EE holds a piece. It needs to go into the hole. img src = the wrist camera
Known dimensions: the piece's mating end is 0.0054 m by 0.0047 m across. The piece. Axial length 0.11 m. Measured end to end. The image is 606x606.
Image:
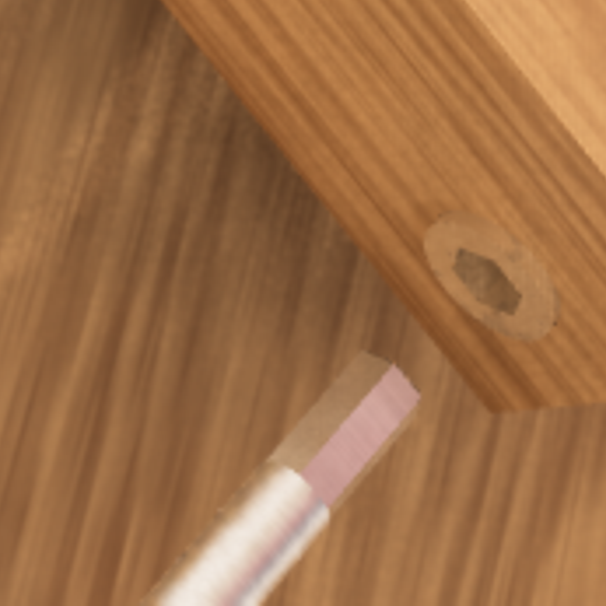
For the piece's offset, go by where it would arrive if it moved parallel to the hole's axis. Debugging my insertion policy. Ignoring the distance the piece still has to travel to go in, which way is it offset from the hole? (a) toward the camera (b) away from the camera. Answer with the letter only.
b
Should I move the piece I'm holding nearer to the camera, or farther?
I should move it nearer.
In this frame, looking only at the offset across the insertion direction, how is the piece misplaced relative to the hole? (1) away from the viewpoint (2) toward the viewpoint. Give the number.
1
